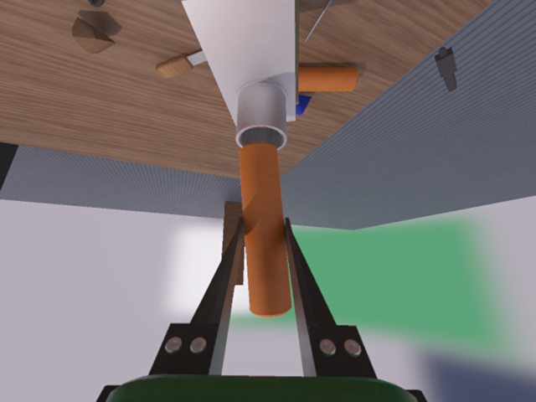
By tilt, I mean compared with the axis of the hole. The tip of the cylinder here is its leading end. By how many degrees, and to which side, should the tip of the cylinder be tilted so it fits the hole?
6° to the right
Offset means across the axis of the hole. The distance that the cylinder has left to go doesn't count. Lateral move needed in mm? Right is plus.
3 mm
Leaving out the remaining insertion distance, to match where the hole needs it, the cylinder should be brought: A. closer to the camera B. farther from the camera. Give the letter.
A
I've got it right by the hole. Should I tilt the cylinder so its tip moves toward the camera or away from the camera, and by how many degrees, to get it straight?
Tip away from the camera, 8°
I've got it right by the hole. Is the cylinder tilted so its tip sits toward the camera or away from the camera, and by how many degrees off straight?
Tip toward the camera, 8°
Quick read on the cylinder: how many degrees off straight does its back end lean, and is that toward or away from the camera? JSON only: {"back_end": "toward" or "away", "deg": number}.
{"back_end": "away", "deg": 8}
